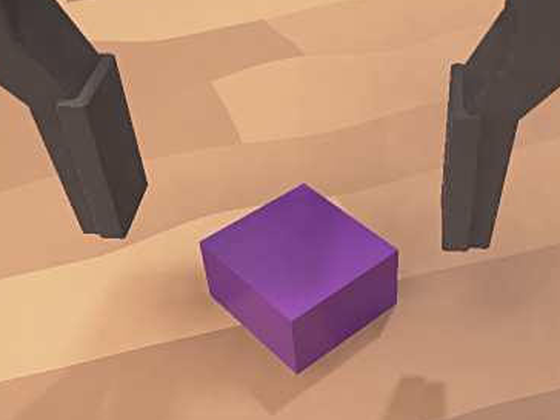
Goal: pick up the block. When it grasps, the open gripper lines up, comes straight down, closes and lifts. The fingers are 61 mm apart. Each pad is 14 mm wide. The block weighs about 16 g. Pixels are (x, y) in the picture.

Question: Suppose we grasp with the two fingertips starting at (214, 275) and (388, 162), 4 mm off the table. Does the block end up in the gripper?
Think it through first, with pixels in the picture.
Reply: Way in: a finger hits the block at (226, 252).
Answer: No.
